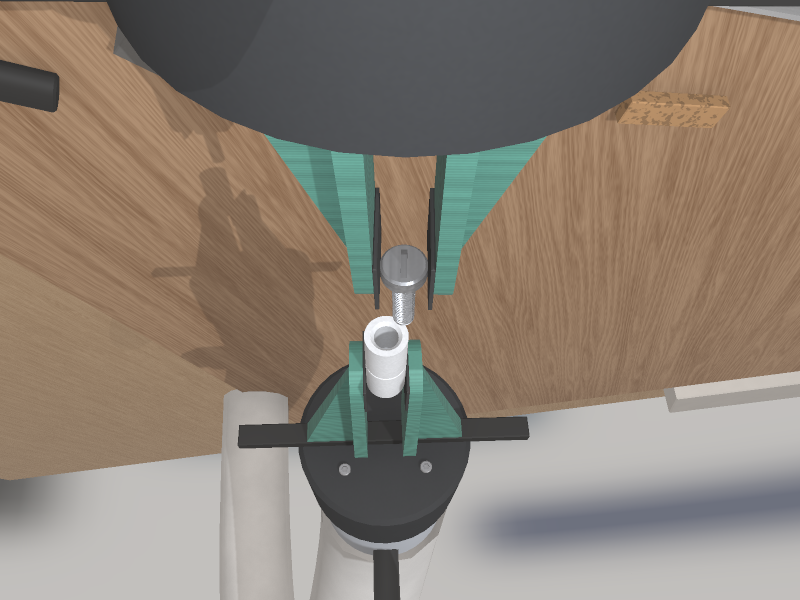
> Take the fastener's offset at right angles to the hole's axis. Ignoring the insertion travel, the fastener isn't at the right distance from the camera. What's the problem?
It's too far from the camera.
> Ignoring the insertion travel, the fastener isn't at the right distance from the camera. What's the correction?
Bring it closer to the camera.
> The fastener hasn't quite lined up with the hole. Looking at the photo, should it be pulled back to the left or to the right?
It should be pulled back to the left.
